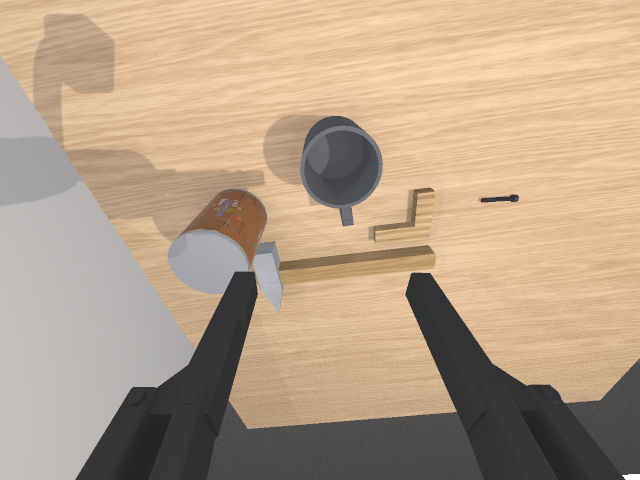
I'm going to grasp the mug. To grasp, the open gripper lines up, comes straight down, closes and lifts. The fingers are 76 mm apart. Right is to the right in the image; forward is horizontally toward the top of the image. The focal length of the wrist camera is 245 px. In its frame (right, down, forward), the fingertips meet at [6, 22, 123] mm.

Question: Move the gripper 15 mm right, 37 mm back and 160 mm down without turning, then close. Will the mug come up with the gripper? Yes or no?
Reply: Yes
